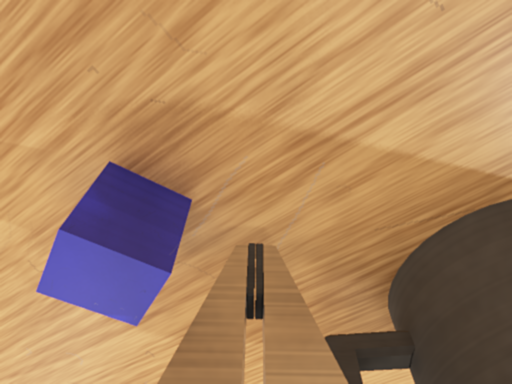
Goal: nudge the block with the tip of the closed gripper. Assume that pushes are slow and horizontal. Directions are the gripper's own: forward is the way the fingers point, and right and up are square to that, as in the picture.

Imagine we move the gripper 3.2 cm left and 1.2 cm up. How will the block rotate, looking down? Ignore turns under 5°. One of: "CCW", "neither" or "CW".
CCW

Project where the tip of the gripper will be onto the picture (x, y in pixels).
(146, 223)

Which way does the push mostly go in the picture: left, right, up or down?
left

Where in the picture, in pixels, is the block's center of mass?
(122, 240)

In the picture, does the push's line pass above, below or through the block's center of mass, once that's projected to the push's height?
Above it
